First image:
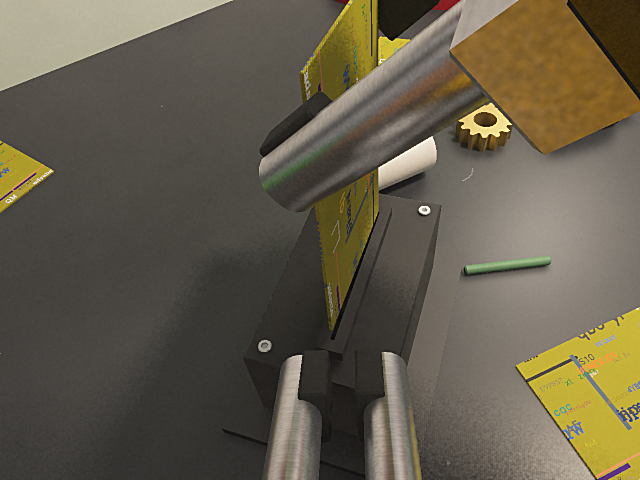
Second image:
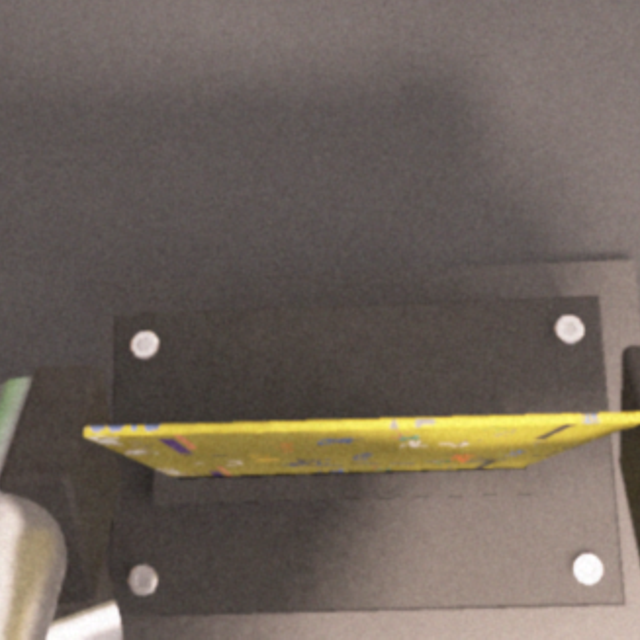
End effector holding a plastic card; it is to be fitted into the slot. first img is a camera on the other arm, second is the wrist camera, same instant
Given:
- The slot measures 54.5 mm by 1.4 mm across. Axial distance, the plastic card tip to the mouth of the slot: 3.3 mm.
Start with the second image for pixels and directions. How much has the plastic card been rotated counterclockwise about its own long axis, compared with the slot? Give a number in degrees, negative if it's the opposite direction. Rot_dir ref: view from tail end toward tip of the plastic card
0
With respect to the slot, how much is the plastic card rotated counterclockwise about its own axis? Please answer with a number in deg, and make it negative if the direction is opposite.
0
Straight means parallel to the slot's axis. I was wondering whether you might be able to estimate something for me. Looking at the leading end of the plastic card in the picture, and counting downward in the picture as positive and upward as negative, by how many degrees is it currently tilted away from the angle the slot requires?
+2°
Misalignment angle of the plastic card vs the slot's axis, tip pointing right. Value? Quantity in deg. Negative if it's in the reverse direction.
-5
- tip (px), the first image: (356,265)
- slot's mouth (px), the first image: (356,270)
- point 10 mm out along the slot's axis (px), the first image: (356,252)
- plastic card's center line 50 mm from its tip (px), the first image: (350,143)
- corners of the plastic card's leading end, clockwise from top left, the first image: (375,213), (377,213), (333,327), (330,326)
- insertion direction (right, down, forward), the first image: [0.07, 0.62, 0.78]
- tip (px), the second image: (348,468)
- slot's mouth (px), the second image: (350,469)
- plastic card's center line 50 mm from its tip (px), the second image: (356,447)
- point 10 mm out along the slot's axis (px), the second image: (346,468)
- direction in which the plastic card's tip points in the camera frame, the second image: [0.00, 0.32, 0.95]
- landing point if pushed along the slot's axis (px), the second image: (349,469)
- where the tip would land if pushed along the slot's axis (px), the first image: (356,270)
